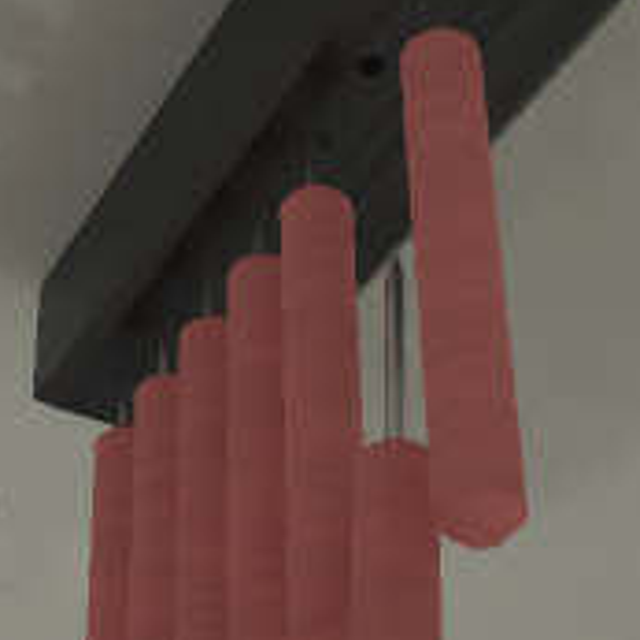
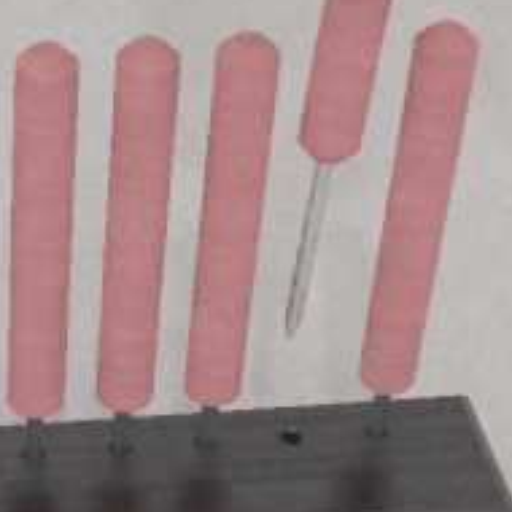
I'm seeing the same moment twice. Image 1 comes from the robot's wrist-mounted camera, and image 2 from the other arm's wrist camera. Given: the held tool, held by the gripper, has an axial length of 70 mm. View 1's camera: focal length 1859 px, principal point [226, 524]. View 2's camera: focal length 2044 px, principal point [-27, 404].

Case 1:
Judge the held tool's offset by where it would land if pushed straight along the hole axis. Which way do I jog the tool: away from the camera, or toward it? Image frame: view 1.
toward
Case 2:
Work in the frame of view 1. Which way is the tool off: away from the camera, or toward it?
away
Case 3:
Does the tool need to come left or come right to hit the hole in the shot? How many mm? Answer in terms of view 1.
Left, 1.2 mm
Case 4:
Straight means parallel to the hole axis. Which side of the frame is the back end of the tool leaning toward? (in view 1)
Left
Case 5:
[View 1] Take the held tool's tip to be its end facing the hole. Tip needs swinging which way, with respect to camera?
Toward the camera.
